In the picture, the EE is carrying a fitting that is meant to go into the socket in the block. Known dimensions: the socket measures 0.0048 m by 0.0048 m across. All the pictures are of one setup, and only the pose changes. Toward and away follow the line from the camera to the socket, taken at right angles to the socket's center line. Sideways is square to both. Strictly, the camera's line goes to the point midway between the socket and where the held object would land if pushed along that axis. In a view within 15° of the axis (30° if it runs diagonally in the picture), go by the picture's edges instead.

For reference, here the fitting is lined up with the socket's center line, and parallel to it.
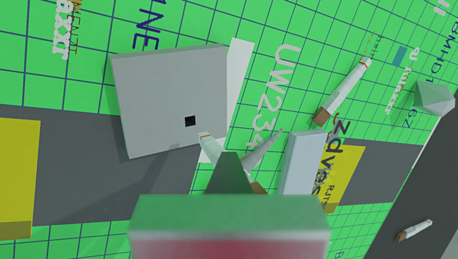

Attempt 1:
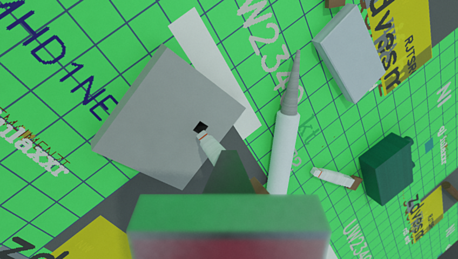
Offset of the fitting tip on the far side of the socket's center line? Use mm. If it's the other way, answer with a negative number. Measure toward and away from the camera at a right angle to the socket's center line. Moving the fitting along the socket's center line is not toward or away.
1.0
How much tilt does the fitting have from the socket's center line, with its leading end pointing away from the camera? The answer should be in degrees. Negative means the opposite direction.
-0.1
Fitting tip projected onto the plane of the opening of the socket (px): [199, 132]
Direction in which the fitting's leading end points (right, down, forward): [-0.43, -0.43, 0.80]

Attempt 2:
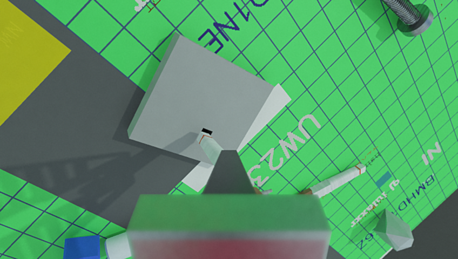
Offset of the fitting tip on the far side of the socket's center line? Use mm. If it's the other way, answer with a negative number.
-2.6
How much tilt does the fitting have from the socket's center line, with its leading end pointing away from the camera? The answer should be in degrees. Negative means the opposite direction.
-2.2
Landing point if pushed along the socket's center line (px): [199, 132]
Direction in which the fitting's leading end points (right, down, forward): [-0.43, -0.43, 0.80]

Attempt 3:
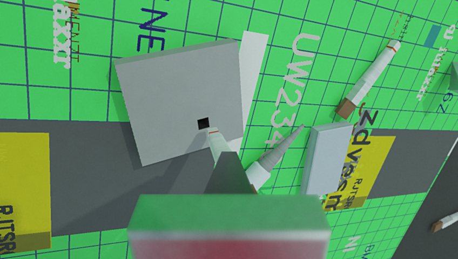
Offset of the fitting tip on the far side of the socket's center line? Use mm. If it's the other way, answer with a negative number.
2.0
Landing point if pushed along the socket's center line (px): [207, 125]
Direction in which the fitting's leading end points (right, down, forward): [-0.27, -0.49, 0.83]

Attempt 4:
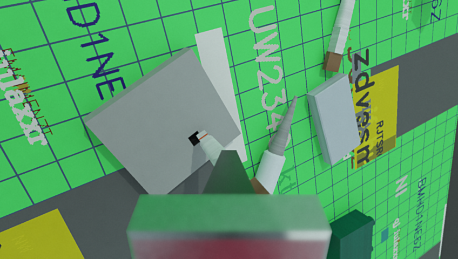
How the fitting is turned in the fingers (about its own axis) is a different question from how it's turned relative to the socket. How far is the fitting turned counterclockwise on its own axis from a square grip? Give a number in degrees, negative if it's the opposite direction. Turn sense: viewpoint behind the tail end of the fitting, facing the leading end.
26.4
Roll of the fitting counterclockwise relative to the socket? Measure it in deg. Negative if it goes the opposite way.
0.2
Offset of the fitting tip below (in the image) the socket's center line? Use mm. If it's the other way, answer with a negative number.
-1.9
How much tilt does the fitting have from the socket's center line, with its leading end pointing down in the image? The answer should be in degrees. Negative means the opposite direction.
-8.3
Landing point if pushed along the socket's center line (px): [200, 133]
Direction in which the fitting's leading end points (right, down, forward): [-0.43, -0.43, 0.80]

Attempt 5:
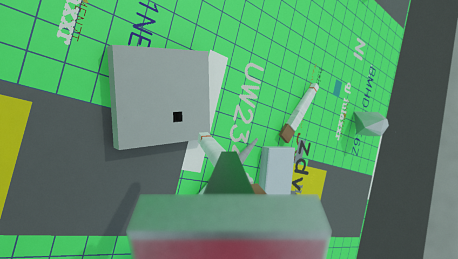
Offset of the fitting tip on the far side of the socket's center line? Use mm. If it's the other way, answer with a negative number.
-0.6
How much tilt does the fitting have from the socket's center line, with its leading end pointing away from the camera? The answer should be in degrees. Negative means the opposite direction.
5.7
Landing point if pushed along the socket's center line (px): [174, 129]
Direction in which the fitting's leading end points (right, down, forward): [-0.43, -0.43, 0.80]

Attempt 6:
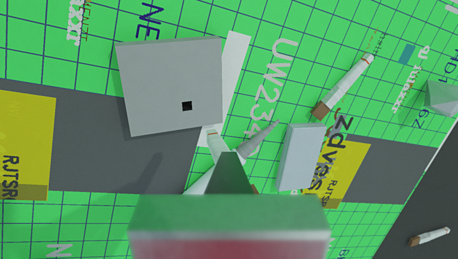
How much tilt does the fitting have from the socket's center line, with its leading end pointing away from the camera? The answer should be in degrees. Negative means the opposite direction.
-0.7
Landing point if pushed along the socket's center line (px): [194, 105]
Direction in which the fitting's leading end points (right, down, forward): [-0.30, -0.47, 0.83]
